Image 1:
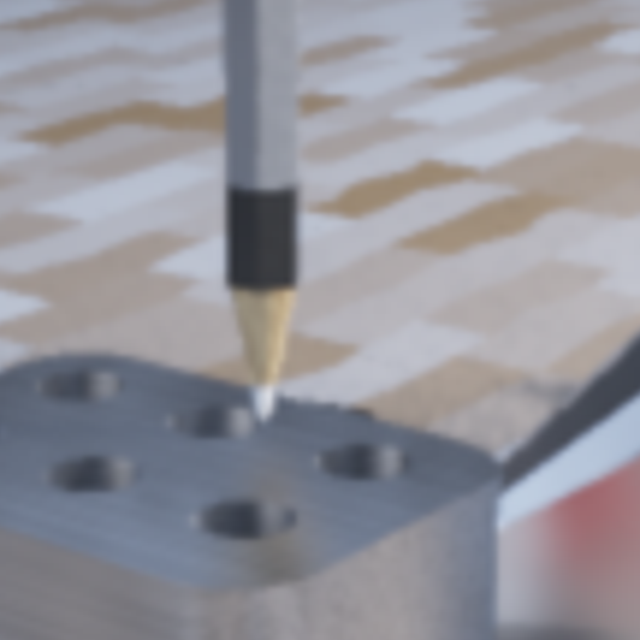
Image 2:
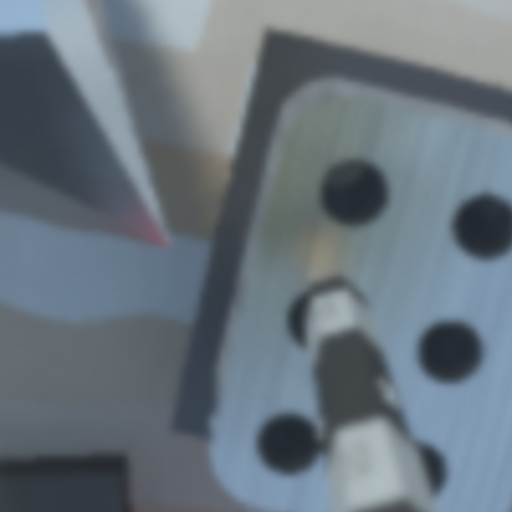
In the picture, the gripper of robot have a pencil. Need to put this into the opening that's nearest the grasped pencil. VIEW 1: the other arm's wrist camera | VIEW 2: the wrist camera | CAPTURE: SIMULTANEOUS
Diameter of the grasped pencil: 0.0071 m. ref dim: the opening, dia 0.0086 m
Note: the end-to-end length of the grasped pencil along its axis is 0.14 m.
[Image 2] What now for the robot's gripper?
Shift the pencil 0.9 mm left and 5.1 mm down in the image. Then slide it straight in.
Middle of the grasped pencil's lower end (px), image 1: (262, 417)
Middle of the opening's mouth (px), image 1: (215, 422)
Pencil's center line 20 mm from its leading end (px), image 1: (262, 202)
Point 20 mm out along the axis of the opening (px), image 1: (213, 210)
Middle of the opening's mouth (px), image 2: (321, 320)
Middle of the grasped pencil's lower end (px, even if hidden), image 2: (328, 282)
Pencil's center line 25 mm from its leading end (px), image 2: (339, 326)
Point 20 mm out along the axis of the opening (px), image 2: (328, 358)
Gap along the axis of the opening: 1.5 mm
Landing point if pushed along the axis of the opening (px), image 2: (328, 280)
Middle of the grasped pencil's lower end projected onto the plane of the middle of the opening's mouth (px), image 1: (262, 433)
